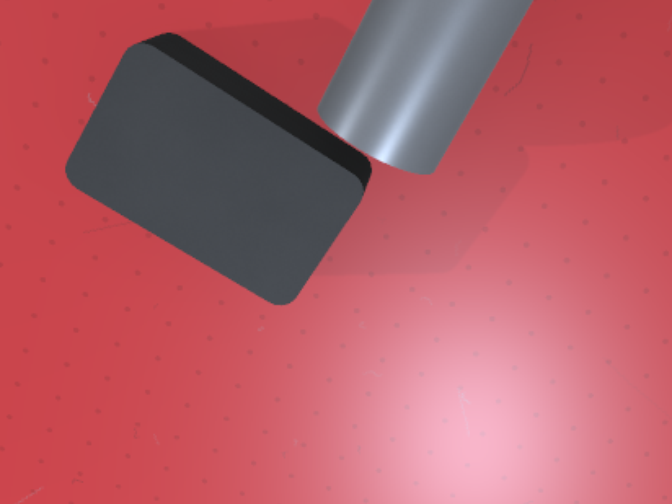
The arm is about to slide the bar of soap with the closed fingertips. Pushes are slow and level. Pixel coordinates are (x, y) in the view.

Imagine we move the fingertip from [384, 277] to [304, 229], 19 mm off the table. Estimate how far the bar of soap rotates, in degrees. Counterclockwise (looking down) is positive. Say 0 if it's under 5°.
0
